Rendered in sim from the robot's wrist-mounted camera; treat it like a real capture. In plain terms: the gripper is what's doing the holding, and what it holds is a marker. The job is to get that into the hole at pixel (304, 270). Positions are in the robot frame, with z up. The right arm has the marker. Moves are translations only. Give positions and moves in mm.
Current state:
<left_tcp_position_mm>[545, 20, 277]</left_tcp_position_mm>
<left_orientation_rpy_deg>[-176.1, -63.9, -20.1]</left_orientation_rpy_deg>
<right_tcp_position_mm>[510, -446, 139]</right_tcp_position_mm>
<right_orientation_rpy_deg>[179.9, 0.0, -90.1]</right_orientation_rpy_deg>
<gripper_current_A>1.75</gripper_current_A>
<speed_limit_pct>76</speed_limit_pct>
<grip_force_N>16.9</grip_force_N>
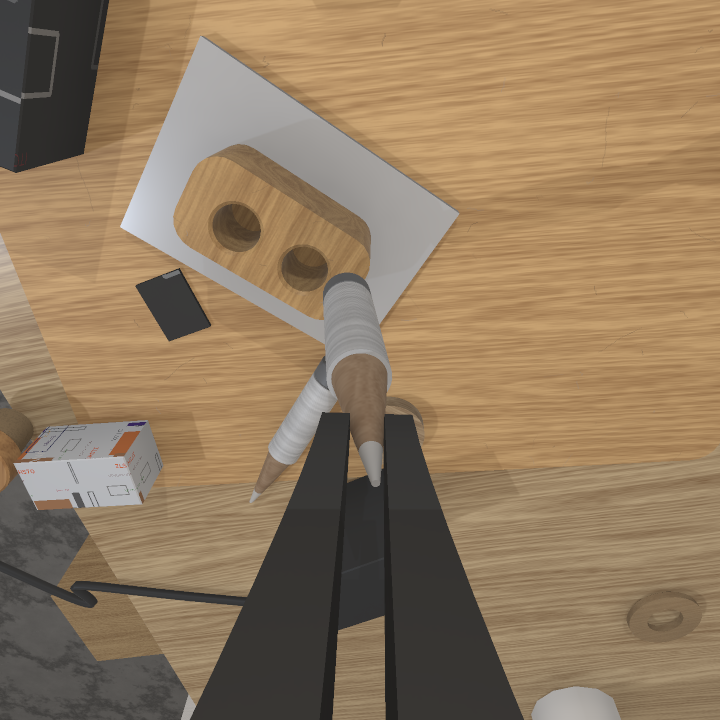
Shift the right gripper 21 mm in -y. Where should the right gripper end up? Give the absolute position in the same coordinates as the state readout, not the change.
[510, -467, 139]
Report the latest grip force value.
16.9 N
